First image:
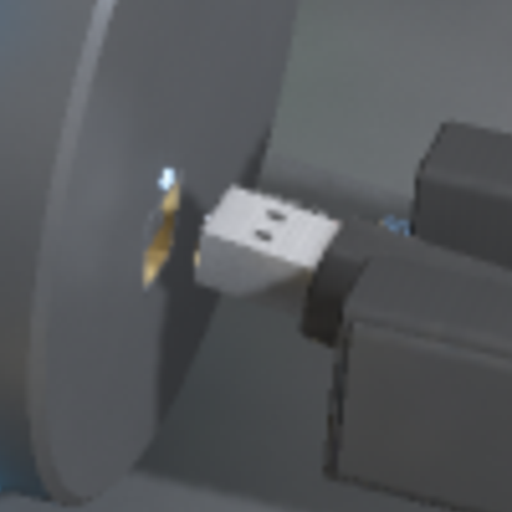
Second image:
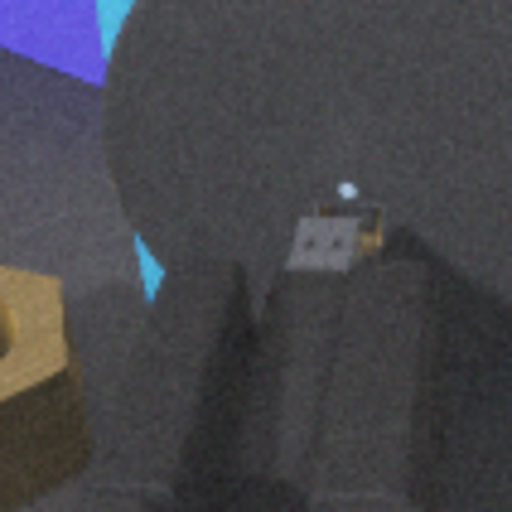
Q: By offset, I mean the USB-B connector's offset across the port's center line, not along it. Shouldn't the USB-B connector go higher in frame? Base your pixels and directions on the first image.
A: No
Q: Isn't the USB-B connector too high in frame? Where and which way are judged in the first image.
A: Yes
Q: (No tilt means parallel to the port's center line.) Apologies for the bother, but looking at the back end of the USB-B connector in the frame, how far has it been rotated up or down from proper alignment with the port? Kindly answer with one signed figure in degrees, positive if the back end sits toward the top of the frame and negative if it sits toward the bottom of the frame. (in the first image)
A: -5°
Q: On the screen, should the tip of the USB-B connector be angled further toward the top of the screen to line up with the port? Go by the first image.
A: No
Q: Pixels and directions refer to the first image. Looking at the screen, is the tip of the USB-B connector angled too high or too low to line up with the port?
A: Too high
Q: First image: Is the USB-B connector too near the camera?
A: Yes
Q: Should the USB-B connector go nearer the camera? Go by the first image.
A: No
